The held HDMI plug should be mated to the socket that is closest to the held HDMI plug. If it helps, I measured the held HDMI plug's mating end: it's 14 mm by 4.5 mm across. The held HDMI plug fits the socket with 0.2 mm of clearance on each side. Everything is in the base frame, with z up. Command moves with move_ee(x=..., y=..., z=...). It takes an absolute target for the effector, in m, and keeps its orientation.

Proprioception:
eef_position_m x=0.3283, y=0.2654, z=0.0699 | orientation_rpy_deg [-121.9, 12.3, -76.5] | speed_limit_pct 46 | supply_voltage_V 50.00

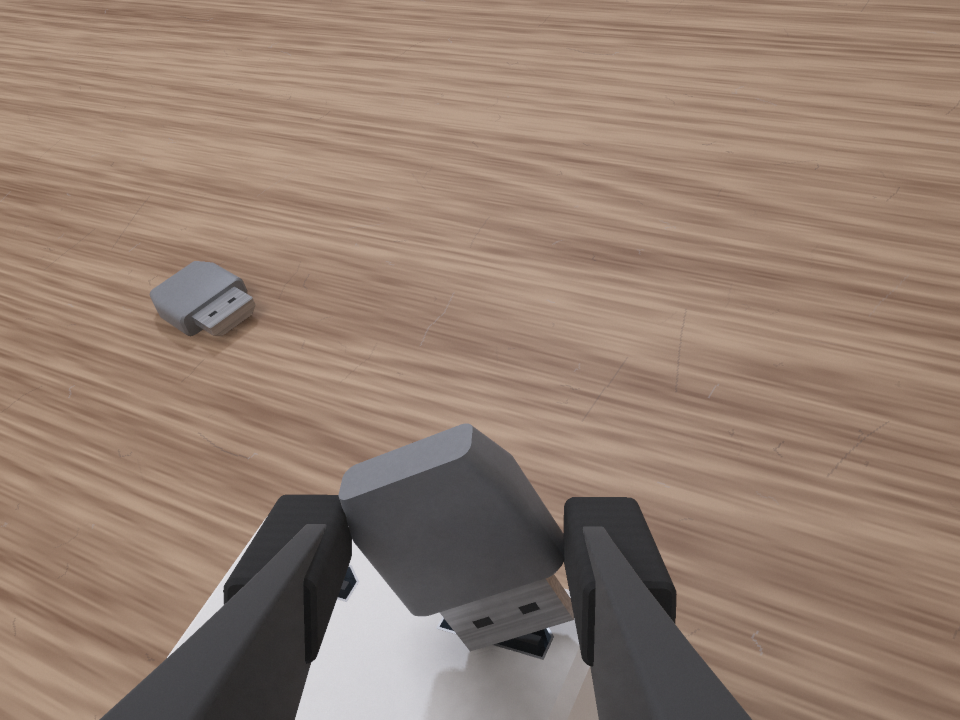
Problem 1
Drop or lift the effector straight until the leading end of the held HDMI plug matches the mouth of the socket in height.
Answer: move_ee(x=0.3283, y=0.2654, z=0.0679)
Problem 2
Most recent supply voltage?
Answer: 50.00 V
